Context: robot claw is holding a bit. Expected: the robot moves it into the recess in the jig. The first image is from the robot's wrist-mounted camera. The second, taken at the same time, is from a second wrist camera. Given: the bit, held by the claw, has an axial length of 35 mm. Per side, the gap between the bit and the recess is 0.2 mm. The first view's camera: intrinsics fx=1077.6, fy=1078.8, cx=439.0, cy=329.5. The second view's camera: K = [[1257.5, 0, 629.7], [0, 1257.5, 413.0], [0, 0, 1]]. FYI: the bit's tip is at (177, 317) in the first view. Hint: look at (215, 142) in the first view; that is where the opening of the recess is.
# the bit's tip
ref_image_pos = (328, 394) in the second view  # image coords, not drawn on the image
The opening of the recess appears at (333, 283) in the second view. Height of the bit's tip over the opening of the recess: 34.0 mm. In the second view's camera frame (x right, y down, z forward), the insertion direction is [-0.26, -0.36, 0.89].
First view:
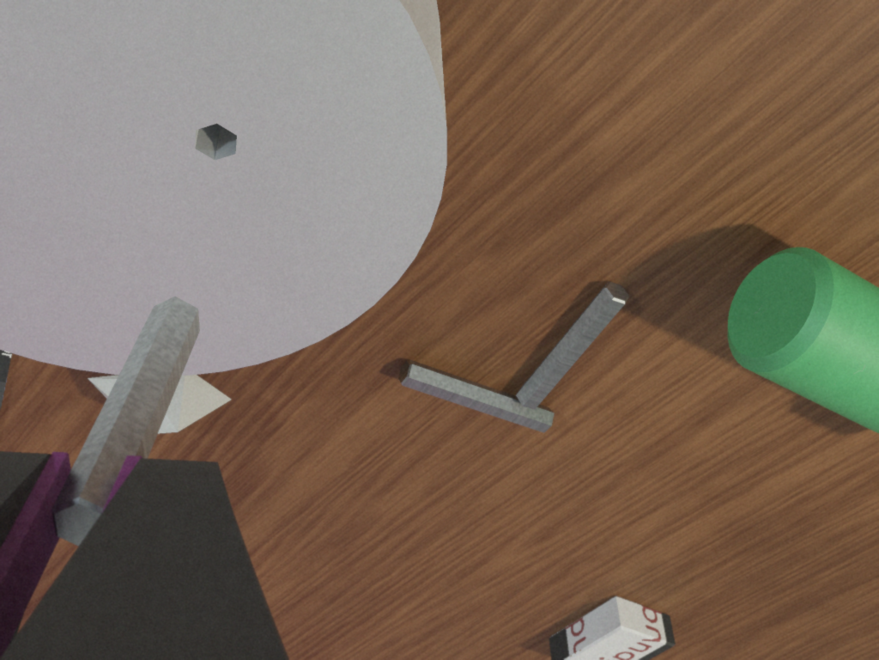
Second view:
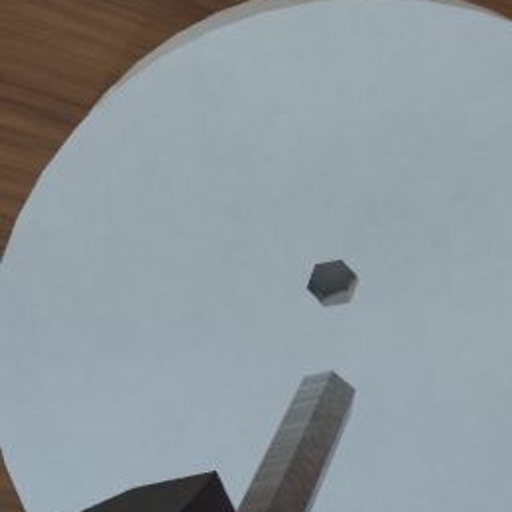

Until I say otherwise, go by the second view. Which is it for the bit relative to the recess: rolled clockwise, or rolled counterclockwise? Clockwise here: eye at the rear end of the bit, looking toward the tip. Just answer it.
counterclockwise
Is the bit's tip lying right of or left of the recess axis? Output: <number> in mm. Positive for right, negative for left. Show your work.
Tip at (328, 394), recess at (333, 283)
Gap along the axis ≈ 34.0 mm
Pushed straight in, it lands at (315, 292)
Its miss has a component of 19.1 px left
Scale that way ≈ 8.7 px/mm
Offset = 19.1 / 8.7 = 2.2 mm
Final answer: -2.2
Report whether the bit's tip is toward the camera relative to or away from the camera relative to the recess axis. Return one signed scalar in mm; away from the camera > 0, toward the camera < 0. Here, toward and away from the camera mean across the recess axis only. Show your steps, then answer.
The second view: tip at (328, 394), recess at (333, 283)
The first view: tip at (177, 317), recess at (215, 142)
Let g be the gap along the axis, d the offset away from the second view's camera, and s the offset to the right in the second view
s ≈ -2.2 mm
In the second view it looks 10.1 mm out along the axis: 0.27 g + 0.96 d + 0.03 s = 10.1
In the first view it looks 19.4 mm out along the axis: 0.62 g + 0.02 d + 0.78 s = 19.4
Solving: g = 34.0 mm, d = 1.0 mm
Final answer: +1.0
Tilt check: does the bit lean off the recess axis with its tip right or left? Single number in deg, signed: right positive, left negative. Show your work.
Tip at (328, 394)
10 mm back along its center line: (302, 450)
If it were straight, that would be at (333, 434)
The difference has a component of 33.0 px left
At about 11.9 px/mm, that's 33.0 / 11.9 = 2.8 mm
Its rear end leans asin(2.8 / 10) = 16° that way, so its tip points right
Final answer: +16
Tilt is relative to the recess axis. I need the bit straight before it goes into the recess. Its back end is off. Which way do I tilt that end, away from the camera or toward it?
Toward the camera.
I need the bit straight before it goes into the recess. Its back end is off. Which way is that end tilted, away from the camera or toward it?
Away from the camera.
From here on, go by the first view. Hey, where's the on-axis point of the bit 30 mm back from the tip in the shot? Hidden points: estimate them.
(99, 489)
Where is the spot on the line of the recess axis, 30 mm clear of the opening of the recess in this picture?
(188, 305)
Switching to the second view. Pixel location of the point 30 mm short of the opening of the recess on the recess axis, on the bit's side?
(348, 367)
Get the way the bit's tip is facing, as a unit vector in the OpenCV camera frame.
[0.01, -0.50, 0.87]
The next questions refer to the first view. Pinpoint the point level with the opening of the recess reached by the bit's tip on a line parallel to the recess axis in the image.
(211, 127)
